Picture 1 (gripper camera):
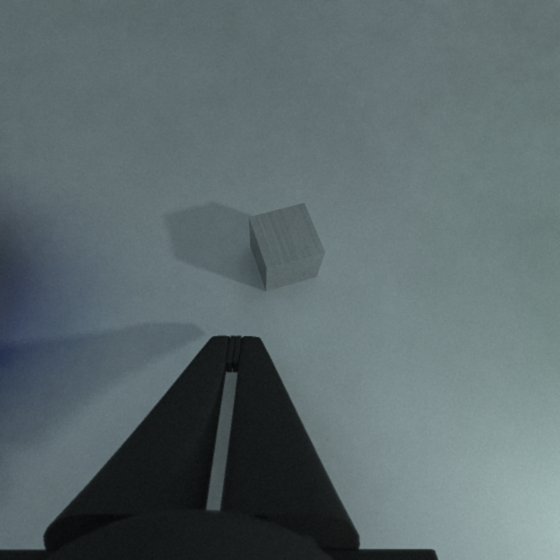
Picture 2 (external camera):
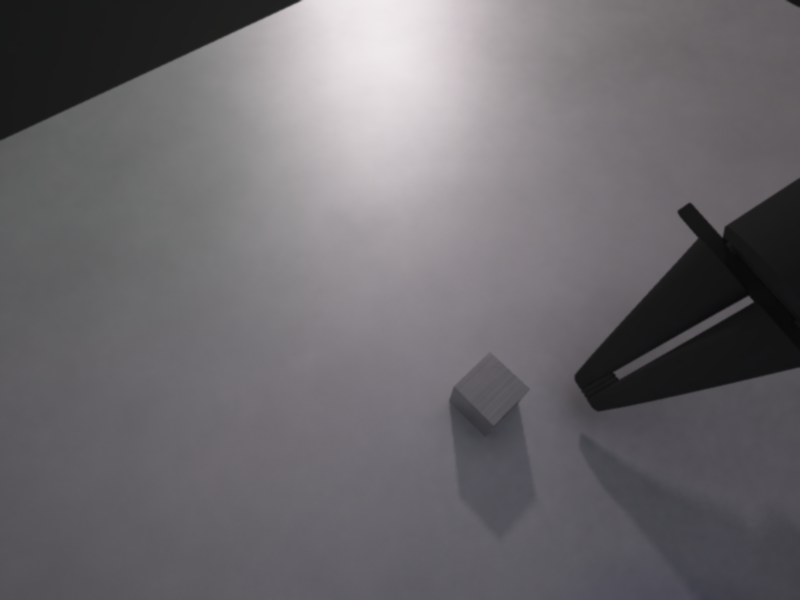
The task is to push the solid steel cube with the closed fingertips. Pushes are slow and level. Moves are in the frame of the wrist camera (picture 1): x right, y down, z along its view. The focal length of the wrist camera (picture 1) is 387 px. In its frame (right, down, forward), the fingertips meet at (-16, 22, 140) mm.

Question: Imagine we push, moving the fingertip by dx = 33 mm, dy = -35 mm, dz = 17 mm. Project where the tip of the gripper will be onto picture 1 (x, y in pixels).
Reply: (323, 247)

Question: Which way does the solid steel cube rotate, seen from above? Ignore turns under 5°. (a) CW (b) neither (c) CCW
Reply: c

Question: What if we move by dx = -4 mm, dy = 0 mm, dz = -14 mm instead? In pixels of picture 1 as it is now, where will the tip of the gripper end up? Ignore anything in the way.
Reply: (219, 347)

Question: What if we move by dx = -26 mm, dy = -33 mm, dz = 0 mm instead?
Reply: (164, 250)
